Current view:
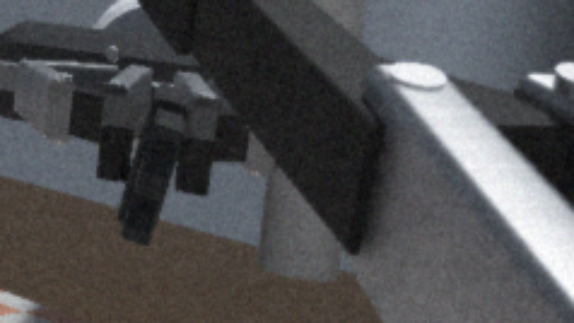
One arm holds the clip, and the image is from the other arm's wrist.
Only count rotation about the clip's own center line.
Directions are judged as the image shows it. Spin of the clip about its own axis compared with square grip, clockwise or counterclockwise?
Clockwise
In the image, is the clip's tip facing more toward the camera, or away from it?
Toward
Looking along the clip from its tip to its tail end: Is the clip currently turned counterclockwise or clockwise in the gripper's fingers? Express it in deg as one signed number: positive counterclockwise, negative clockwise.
-10
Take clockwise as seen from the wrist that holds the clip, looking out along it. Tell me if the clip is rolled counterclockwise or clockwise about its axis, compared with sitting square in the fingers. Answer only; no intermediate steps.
Counterclockwise
